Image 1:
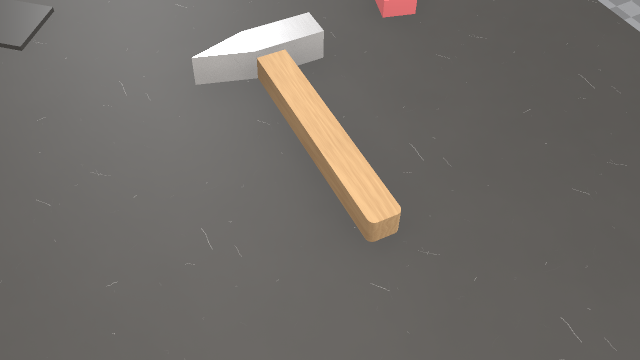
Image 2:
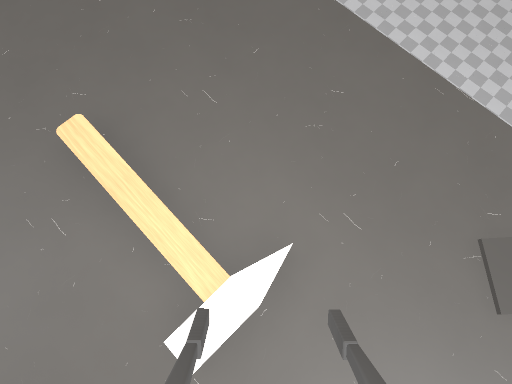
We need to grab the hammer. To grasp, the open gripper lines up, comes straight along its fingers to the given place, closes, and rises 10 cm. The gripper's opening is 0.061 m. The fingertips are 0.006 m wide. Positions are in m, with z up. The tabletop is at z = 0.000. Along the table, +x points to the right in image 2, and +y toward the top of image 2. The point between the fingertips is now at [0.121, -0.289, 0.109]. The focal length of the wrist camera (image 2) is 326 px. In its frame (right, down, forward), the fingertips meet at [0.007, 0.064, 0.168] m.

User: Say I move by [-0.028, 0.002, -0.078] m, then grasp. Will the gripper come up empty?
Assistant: Yes.

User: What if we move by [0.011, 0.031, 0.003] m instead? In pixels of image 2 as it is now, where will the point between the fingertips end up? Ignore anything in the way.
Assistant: [288, 255]

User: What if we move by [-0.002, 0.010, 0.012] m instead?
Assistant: [266, 297]

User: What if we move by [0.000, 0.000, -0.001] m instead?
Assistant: [268, 316]

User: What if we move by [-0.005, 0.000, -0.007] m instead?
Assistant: [259, 315]

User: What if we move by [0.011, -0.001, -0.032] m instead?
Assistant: [283, 315]

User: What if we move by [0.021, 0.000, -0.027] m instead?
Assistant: [302, 313]

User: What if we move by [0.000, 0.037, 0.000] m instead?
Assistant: [268, 244]

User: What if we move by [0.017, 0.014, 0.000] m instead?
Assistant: [300, 288]
